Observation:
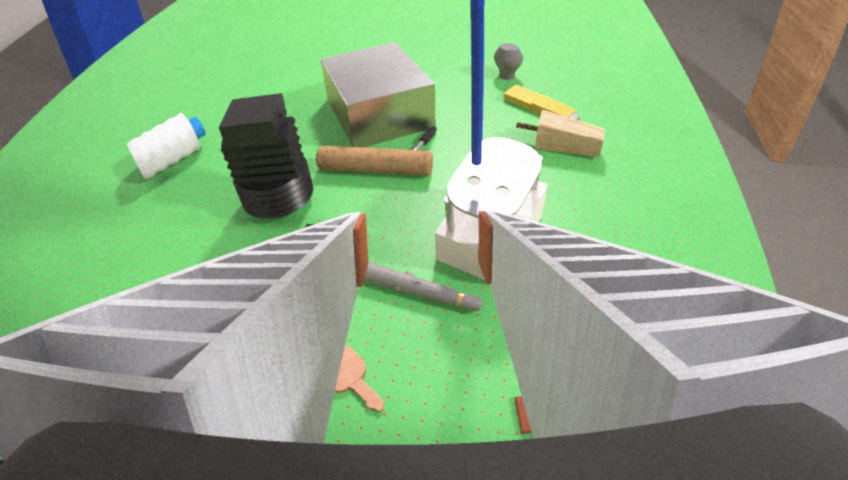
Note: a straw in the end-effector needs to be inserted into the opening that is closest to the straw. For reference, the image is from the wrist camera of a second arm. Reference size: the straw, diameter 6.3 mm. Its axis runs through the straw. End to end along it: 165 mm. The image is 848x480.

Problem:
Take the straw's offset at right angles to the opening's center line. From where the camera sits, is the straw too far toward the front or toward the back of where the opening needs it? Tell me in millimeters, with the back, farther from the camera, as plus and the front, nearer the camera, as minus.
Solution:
+1.4 mm

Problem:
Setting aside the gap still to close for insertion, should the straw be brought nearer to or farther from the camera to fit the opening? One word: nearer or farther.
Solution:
nearer

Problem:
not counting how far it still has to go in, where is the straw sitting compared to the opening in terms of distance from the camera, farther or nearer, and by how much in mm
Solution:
farther, 1.4 mm

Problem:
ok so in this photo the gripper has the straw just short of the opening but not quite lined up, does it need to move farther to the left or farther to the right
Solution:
farther to the left

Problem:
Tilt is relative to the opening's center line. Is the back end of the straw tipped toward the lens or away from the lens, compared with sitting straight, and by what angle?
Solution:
Toward the lens, 2°
